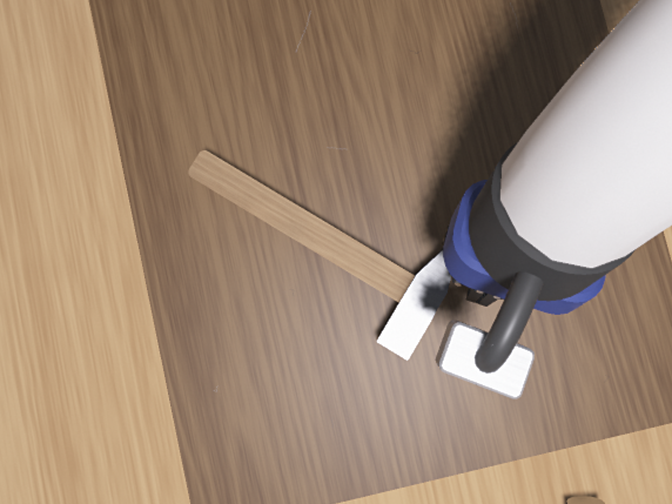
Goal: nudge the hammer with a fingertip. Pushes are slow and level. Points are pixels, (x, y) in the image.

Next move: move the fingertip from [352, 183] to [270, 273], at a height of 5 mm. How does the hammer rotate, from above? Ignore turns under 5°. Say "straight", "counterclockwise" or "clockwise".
counterclockwise
